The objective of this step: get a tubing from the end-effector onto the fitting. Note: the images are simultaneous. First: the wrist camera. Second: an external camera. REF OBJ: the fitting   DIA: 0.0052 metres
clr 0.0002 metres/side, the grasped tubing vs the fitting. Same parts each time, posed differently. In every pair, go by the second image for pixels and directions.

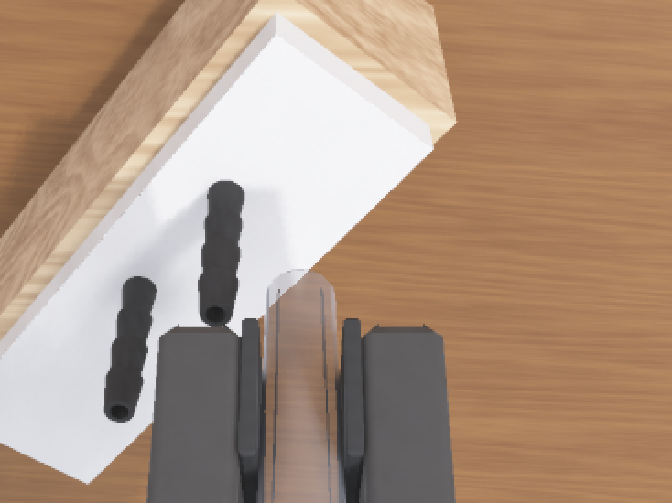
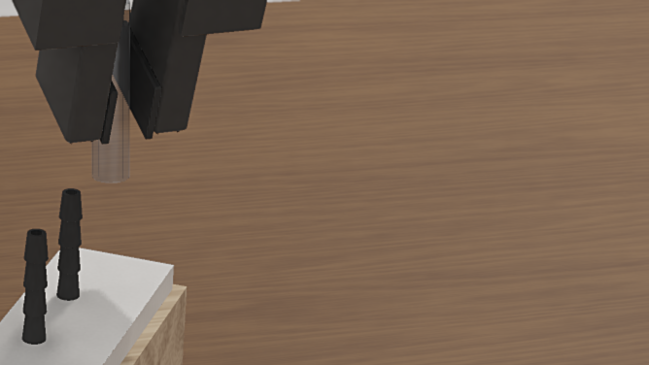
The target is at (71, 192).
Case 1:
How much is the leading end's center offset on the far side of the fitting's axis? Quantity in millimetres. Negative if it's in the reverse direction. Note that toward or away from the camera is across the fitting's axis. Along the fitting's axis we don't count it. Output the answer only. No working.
7
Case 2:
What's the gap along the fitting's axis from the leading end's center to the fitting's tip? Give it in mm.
1 mm

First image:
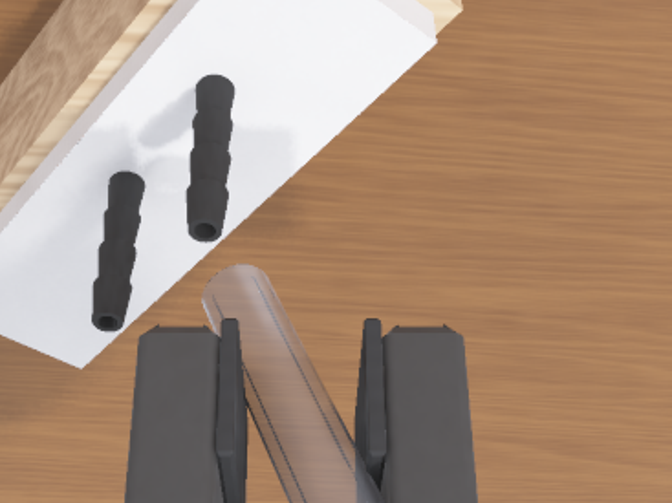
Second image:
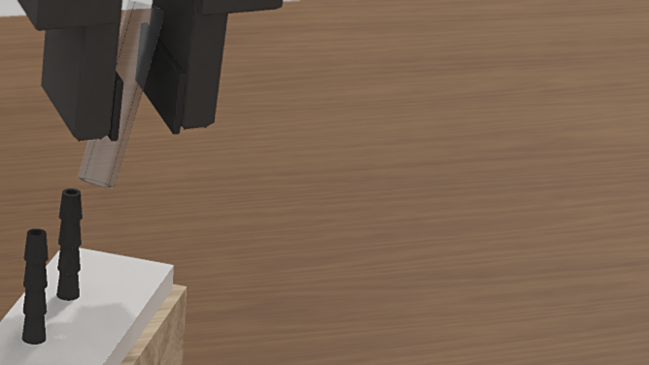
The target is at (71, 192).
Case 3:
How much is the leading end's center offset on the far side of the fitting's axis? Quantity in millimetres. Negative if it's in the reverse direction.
-4
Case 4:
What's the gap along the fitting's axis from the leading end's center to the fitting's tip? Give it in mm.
4 mm

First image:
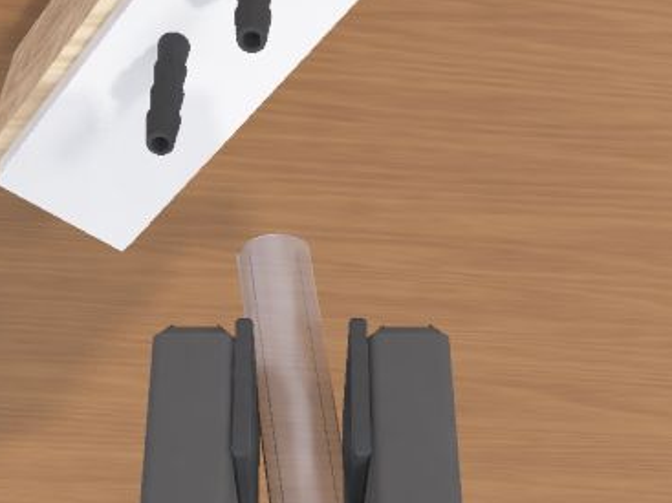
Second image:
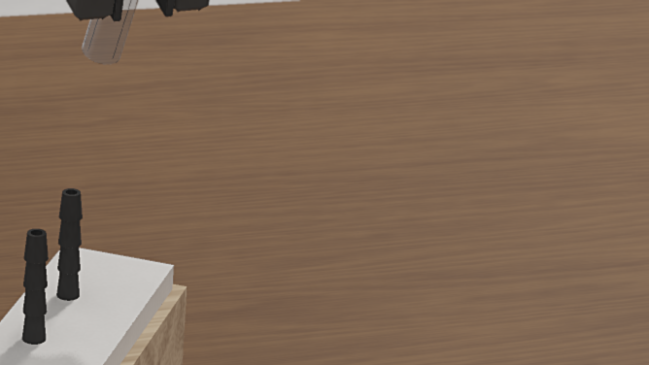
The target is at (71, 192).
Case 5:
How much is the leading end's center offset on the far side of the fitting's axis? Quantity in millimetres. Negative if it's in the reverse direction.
-5
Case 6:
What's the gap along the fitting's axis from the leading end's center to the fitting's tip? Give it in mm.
35 mm

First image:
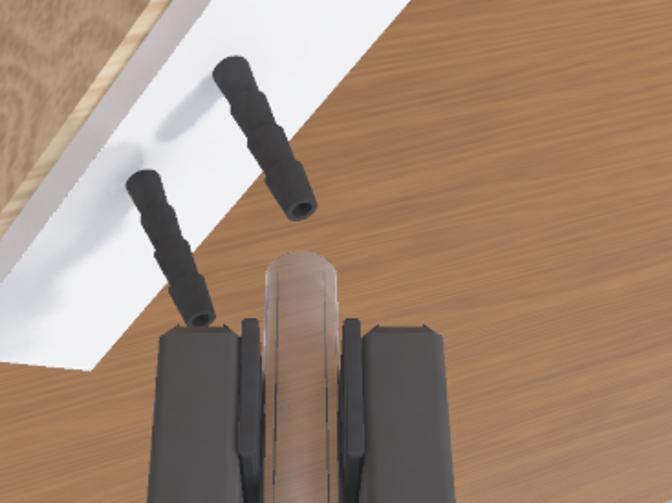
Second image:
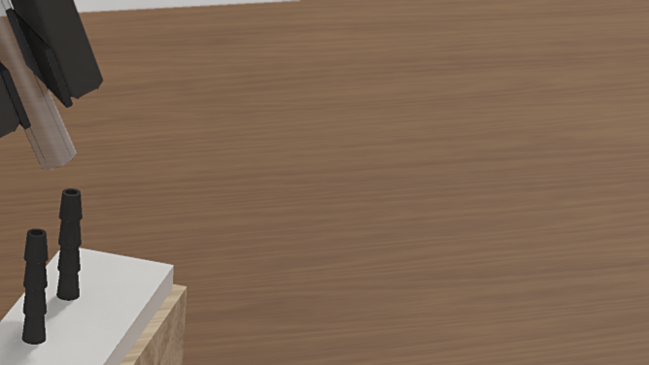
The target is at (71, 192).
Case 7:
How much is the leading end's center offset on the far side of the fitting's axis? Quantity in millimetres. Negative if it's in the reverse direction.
-2
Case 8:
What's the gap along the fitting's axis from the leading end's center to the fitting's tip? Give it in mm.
8 mm
